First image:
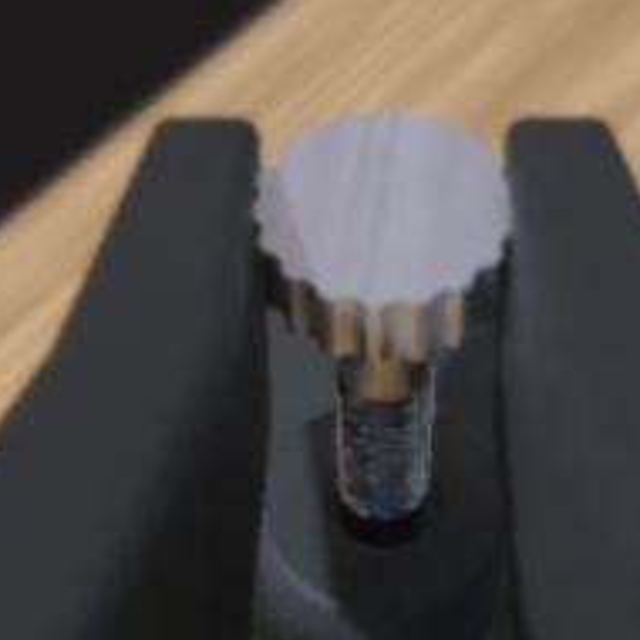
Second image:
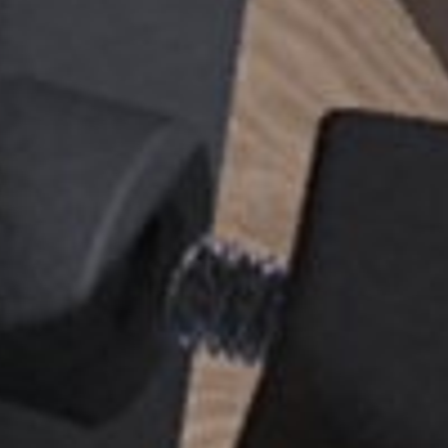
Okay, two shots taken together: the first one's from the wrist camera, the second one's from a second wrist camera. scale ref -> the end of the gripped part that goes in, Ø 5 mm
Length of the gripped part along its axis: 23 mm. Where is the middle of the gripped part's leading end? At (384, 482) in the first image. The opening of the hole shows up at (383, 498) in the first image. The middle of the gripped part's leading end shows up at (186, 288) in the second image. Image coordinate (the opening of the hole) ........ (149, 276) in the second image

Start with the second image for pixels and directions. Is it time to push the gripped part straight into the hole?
Yes. It's lined up and straight, so push it straight in.
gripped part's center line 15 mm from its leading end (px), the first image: (384, 309)
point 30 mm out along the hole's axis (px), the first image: (384, 112)
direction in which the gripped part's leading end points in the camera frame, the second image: [-0.95, -0.26, 0.16]
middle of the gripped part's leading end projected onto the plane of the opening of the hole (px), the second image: (149, 277)
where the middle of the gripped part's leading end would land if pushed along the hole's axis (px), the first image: (384, 499)
